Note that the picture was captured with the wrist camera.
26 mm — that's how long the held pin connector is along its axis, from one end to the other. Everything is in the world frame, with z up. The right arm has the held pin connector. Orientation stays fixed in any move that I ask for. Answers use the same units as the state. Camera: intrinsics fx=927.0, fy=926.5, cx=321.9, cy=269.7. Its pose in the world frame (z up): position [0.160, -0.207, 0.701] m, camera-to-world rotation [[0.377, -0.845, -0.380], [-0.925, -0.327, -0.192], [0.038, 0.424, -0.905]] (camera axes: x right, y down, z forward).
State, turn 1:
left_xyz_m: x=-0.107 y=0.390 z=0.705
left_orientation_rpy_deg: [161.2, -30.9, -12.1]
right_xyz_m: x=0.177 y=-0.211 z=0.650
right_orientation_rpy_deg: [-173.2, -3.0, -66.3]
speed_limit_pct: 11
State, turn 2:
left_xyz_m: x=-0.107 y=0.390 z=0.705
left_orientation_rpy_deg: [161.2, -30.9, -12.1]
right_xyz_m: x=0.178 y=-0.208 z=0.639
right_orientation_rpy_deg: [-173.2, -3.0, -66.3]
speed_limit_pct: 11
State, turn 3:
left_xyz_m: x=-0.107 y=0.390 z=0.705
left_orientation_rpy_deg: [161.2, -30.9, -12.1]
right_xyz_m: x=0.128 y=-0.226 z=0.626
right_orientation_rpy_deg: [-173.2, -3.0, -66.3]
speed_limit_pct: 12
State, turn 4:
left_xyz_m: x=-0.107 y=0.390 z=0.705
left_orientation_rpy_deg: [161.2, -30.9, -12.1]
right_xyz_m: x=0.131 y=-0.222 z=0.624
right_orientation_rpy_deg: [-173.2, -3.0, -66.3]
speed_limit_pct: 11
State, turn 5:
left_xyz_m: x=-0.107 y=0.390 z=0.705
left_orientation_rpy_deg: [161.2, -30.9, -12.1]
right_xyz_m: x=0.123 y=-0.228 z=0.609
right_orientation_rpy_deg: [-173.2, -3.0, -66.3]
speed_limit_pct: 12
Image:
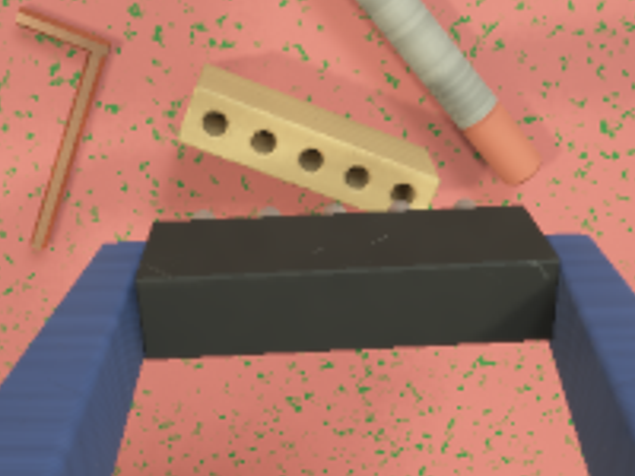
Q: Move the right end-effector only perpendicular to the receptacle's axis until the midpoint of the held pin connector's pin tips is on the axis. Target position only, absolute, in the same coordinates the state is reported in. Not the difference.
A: x=0.118 y=-0.228 z=0.609
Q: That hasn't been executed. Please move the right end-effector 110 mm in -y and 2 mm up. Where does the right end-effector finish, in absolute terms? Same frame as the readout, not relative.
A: x=0.123 y=-0.338 z=0.611
